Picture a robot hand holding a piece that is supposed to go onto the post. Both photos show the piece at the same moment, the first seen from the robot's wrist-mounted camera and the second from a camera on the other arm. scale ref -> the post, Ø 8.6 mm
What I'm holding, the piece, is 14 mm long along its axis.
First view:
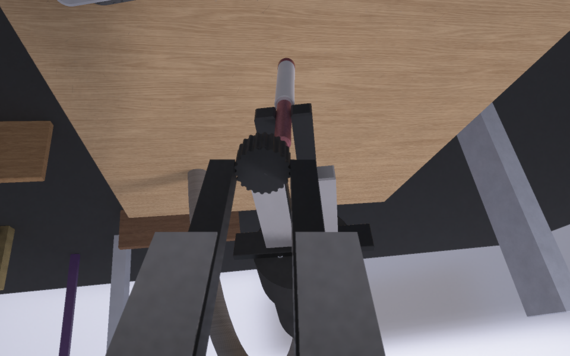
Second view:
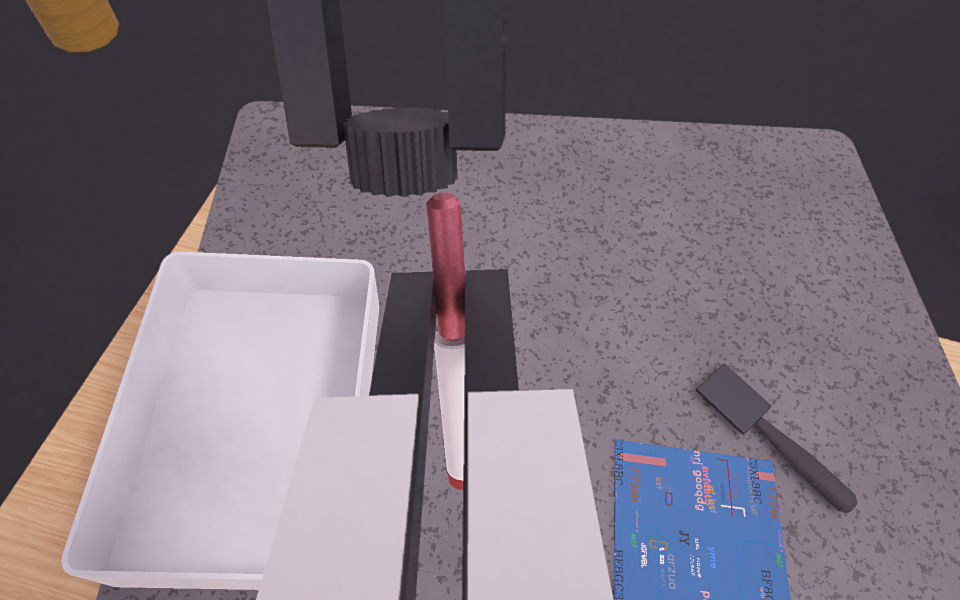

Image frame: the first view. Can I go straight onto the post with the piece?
Not yet. Swing the piece's rear end 3 deg further from the camera, pivoting on its leading end. Move the piece 8.4 mm to the right and 2.9 mm nearer to the camera. Then push it straight on.

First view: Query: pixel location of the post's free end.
[282, 145]

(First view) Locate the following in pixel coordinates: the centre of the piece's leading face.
[264, 155]

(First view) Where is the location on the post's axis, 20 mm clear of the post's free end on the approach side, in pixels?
[281, 170]

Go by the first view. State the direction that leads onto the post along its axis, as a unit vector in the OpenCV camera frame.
[0.02, -0.63, 0.78]

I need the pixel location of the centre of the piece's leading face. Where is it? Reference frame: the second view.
[404, 178]

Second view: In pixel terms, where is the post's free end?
[442, 196]

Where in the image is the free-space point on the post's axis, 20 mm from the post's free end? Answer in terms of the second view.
[436, 114]

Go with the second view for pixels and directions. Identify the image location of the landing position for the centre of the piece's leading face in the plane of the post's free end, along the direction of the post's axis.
[406, 199]

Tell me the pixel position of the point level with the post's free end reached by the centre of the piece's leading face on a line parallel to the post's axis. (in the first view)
[264, 149]

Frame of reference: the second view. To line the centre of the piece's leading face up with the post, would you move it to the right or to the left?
Right
